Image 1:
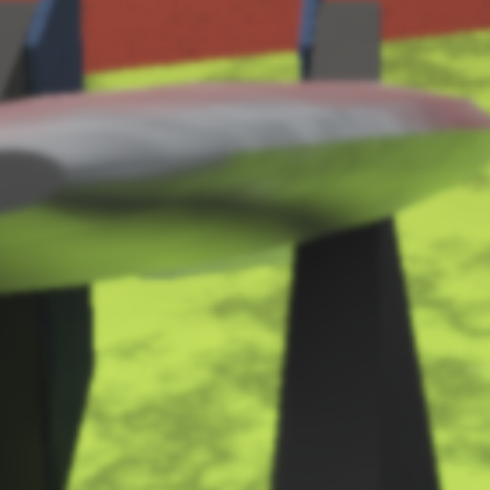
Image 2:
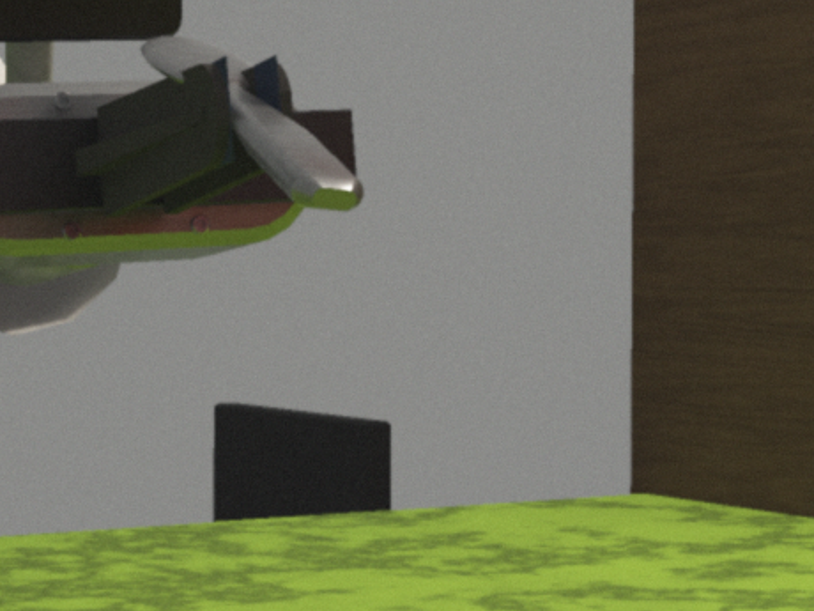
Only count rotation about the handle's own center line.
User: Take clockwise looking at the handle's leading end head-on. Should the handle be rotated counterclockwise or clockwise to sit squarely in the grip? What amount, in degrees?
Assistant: 8° counterclockwise

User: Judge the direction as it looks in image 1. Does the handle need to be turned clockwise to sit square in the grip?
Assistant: yes

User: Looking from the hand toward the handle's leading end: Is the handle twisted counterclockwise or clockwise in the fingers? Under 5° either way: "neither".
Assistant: counterclockwise
